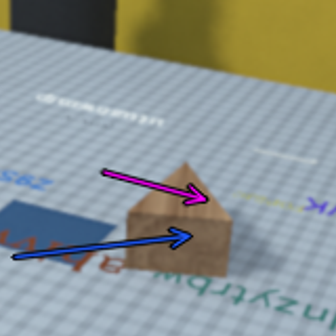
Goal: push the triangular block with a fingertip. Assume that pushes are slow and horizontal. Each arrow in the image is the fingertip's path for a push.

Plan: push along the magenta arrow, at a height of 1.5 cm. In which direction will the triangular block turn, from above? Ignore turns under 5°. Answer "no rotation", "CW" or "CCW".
CW
